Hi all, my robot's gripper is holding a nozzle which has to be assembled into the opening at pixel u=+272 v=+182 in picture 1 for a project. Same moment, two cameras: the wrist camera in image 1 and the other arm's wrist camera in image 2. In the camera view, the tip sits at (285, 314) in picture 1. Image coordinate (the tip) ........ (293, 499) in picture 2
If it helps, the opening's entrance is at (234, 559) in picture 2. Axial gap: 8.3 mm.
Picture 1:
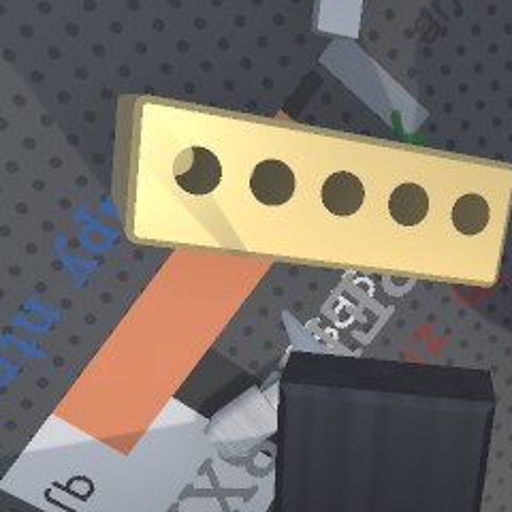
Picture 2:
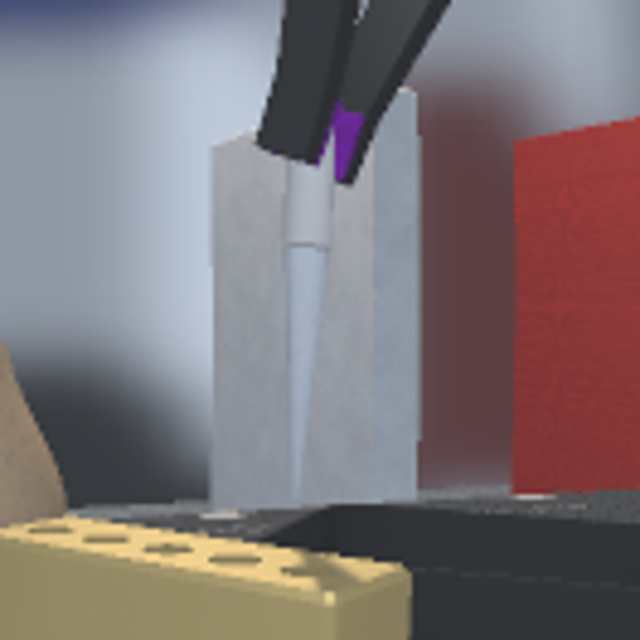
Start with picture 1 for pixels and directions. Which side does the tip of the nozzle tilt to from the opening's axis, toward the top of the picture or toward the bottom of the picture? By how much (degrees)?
Up, 6 degrees

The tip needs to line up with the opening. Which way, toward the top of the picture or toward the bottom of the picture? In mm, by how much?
Up, 29.5 mm

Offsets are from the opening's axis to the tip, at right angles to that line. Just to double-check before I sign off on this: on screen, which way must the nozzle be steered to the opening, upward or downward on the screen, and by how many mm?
Upward, 29.5 mm

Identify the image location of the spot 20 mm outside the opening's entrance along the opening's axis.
(290, 191)

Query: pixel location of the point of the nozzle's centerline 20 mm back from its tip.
(304, 343)

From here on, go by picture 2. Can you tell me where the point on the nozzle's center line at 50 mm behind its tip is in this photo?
(306, 273)

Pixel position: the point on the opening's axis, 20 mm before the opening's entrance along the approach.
(236, 459)

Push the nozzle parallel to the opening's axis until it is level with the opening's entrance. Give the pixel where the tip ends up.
(292, 536)

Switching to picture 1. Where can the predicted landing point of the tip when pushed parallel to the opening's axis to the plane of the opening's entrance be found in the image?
(278, 307)

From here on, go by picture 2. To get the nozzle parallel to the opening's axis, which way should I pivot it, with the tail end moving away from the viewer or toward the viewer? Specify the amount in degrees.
Toward, 6 degrees

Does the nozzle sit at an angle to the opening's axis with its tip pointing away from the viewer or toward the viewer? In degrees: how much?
Toward, 6 degrees

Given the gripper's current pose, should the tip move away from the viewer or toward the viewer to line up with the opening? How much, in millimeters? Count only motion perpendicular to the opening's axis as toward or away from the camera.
Toward, 27.0 mm
